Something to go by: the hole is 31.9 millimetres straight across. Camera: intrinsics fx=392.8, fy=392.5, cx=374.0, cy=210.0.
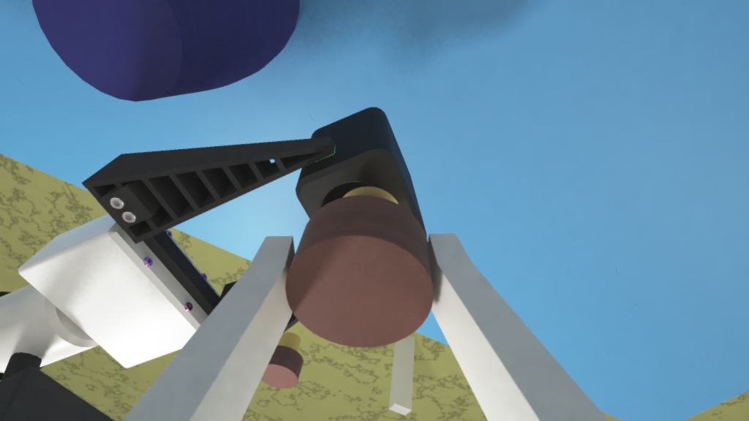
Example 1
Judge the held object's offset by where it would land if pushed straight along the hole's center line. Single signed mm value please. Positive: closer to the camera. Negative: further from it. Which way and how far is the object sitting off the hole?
4.5
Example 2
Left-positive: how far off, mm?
-6.5 mm
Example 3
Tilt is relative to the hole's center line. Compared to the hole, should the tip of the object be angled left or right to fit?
Left.
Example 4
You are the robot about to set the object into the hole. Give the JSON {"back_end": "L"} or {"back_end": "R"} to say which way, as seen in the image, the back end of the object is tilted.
{"back_end": "L"}
